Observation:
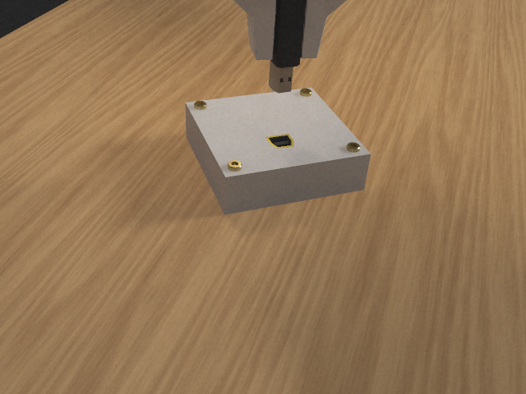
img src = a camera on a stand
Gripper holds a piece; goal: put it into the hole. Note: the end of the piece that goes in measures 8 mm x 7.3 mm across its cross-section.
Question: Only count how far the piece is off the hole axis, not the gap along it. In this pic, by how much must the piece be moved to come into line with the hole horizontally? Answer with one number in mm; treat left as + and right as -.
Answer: -2 mm
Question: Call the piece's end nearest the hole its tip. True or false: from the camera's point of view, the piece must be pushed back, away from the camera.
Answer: False
